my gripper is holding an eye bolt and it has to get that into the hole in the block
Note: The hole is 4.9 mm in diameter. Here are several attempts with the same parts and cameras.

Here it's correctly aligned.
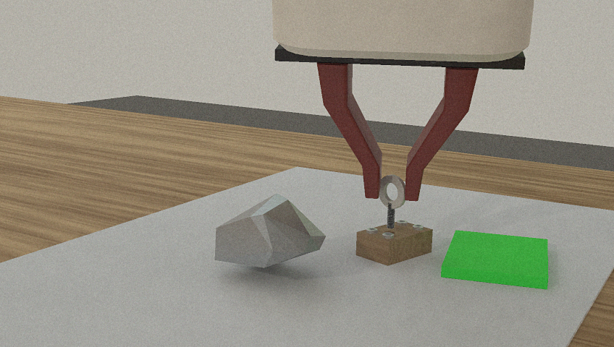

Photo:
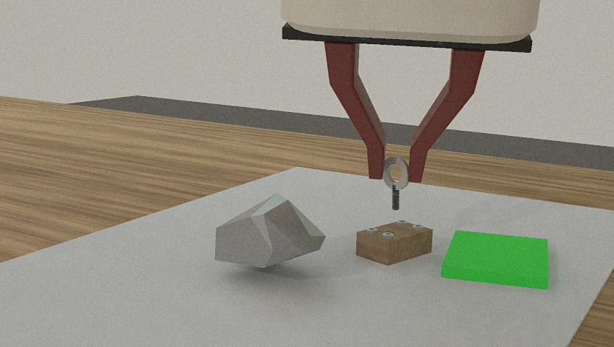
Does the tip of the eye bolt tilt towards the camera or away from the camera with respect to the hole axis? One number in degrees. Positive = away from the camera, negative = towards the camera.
-1
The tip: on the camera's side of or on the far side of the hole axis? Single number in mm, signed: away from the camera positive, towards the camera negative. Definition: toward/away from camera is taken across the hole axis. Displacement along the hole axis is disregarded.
2.9
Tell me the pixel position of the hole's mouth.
(390, 232)
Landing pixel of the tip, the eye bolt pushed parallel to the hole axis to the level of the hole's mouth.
(394, 230)

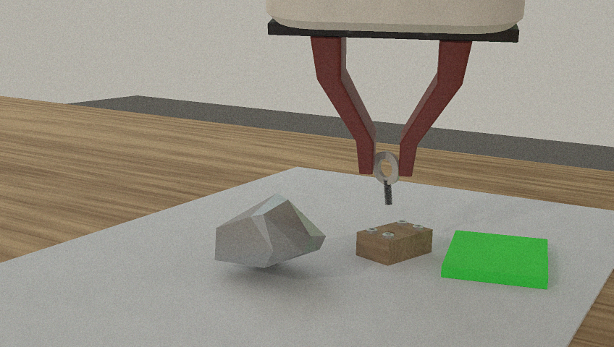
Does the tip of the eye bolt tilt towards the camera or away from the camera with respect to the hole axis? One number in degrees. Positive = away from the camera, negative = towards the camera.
0
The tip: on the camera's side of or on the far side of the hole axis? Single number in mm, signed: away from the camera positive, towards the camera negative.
0.5
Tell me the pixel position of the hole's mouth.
(390, 232)
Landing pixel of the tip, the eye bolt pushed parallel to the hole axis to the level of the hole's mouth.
(387, 231)

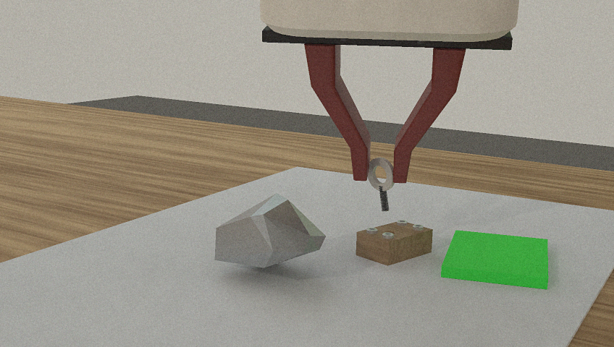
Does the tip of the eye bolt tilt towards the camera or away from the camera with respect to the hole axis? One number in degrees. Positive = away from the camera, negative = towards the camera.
-1
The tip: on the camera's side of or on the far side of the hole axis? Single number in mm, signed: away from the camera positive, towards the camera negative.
0.2
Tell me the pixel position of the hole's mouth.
(390, 232)
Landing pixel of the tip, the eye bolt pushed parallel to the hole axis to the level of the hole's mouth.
(384, 231)

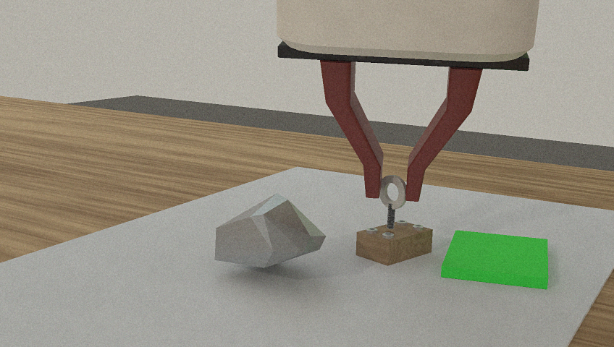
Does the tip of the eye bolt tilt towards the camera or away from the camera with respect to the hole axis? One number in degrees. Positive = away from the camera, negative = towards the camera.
-1
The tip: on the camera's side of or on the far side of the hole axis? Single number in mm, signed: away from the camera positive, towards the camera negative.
-2.4
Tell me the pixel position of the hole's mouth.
(390, 232)
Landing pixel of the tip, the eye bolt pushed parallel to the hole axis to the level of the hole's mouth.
(390, 233)

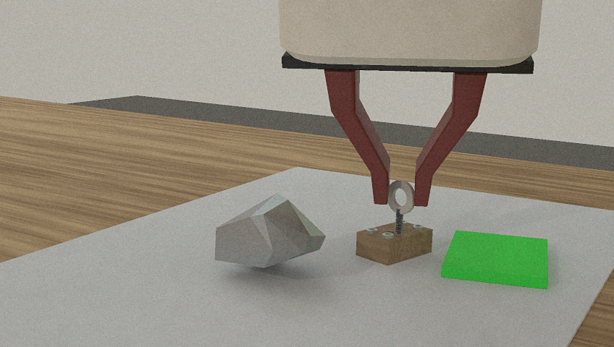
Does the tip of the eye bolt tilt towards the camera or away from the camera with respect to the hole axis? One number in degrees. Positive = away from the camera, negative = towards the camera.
-1
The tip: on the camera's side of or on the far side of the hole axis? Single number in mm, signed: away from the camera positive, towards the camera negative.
-1.6
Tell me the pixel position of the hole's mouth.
(390, 232)
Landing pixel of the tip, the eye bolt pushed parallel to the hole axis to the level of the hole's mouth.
(398, 233)

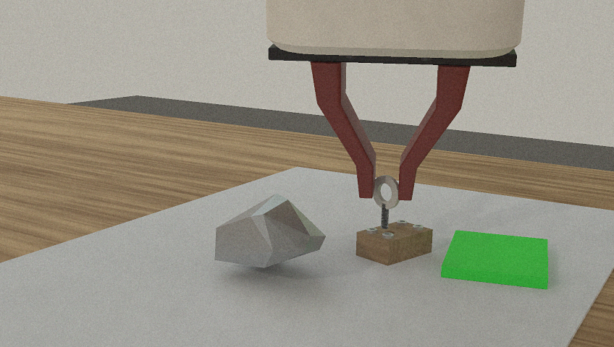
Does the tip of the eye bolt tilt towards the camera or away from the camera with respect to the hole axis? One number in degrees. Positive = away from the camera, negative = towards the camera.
0
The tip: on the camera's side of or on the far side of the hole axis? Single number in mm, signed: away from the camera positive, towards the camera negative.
-0.4
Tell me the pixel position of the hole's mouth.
(390, 232)
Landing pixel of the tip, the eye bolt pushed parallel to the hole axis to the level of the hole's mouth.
(384, 232)

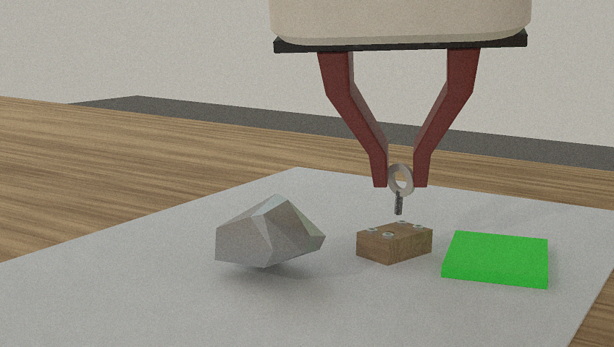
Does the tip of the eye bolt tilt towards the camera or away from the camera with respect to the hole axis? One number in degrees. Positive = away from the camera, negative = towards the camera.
11
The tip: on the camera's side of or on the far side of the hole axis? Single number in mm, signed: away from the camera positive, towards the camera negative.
-0.2
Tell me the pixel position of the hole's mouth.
(390, 232)
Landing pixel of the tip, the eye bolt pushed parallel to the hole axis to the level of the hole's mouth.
(396, 232)
